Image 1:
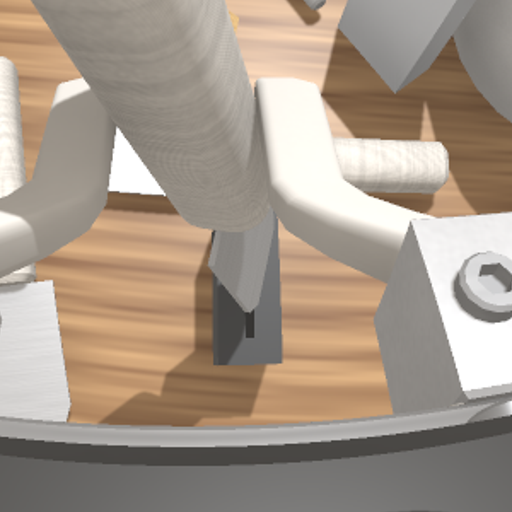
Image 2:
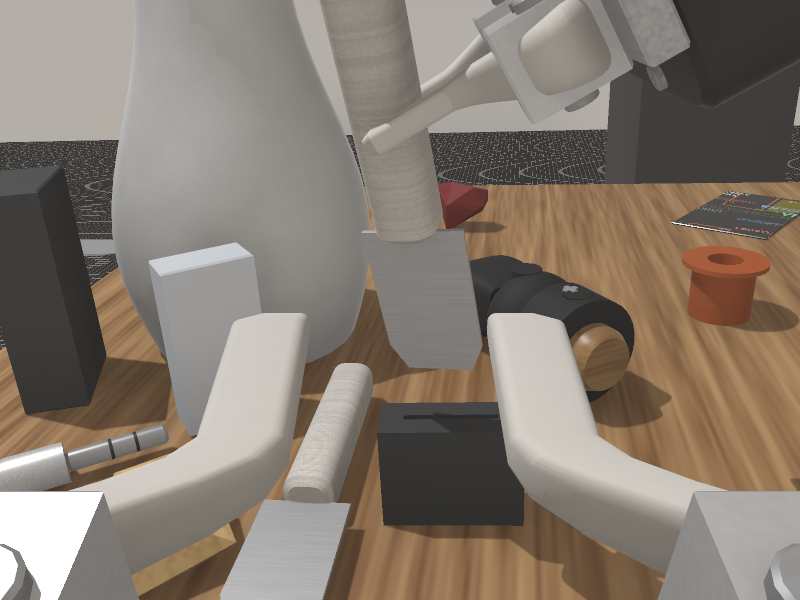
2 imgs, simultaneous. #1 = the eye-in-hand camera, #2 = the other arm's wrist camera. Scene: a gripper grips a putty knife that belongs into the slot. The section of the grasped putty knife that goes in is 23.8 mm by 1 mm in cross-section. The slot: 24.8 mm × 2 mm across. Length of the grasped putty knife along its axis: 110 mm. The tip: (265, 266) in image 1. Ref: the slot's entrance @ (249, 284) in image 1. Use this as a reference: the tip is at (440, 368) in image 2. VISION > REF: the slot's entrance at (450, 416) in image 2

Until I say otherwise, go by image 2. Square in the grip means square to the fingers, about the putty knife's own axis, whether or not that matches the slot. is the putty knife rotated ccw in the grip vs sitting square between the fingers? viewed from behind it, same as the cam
no

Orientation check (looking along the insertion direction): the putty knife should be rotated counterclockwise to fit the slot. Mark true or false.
True

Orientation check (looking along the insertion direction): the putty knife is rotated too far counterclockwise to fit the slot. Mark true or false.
False

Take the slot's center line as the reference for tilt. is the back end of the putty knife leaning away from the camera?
no

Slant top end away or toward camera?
away

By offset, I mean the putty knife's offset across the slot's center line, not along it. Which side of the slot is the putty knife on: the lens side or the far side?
the far side

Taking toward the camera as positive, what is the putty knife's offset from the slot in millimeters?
-2.3 mm

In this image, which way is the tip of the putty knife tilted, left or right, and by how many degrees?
Right, 8 degrees

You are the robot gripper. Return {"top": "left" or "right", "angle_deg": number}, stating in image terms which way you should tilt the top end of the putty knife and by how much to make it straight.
{"top": "right", "angle_deg": 8}
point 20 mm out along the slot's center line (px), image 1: (258, 272)
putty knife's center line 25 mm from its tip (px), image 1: (246, 227)
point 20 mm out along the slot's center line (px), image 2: (448, 348)
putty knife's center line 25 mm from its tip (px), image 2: (424, 290)
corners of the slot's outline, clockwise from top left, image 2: (403, 415), (498, 414), (498, 418), (403, 419)
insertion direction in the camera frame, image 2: [0.05, 0.92, 0.39]
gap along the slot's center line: 13.3 mm
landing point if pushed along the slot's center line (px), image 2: (442, 412)
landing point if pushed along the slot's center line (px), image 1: (258, 275)
